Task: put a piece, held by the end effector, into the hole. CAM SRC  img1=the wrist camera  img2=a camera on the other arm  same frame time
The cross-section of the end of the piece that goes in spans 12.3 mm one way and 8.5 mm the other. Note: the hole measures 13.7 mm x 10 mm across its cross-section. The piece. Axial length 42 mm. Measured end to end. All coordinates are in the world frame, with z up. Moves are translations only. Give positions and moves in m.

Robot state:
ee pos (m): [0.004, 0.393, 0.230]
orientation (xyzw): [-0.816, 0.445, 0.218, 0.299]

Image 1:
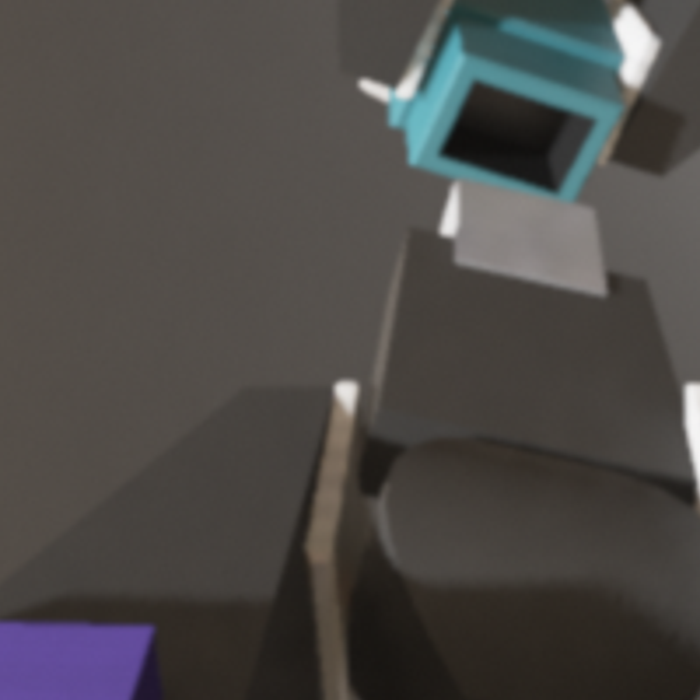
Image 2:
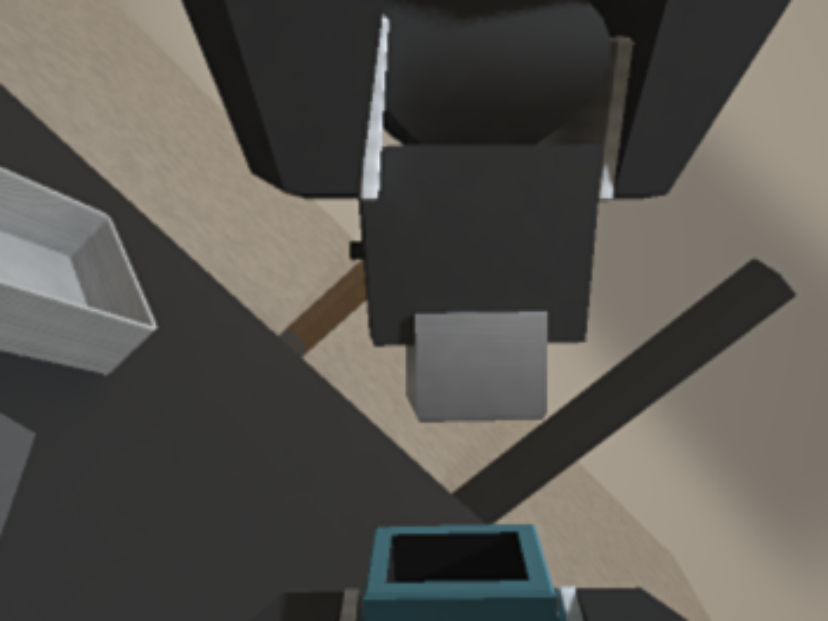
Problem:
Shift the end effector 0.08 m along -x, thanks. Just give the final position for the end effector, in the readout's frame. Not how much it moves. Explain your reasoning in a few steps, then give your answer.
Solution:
Now at [0.004, 0.393, 0.230]
Move by [-0.080, 0.000, 0.000]
x: 0.004 - 0.080 = -0.076
y: 0.393 + 0.000 = 0.393
z: 0.230 + 0.000 = 0.230
Answer: [-0.076, 0.393, 0.230]
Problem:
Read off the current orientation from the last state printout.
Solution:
[-0.816, 0.445, 0.218, 0.299]
